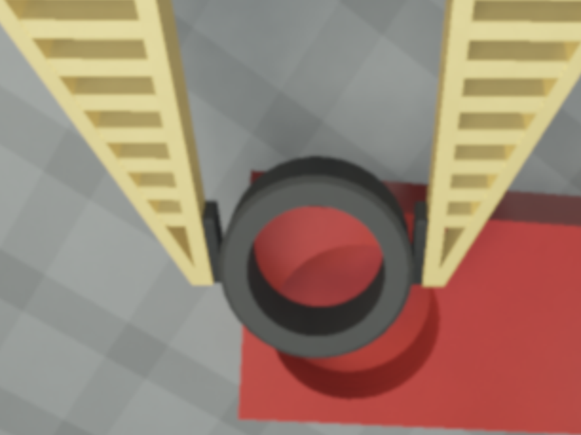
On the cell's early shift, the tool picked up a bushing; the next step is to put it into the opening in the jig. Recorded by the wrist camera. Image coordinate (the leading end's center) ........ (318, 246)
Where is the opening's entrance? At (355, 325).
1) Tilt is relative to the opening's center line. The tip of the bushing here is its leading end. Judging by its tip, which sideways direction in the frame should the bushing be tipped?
Left

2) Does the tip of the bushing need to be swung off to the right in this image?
No.

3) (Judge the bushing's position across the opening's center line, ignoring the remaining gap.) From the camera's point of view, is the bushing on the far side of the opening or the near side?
The near side
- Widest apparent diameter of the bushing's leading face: 181 px
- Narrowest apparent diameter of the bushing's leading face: 171 px
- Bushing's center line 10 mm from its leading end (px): (316, 265)
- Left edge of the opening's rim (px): (272, 340)
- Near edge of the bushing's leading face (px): (302, 157)
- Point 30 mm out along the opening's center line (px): (369, 395)
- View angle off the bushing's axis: 20°
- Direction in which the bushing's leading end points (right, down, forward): [0.01, -0.48, 0.88]
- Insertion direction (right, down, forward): [-0.08, -0.48, 0.87]
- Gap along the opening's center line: 3.4 mm
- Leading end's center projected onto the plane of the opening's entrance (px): (318, 241)
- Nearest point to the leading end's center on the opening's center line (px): (357, 332)
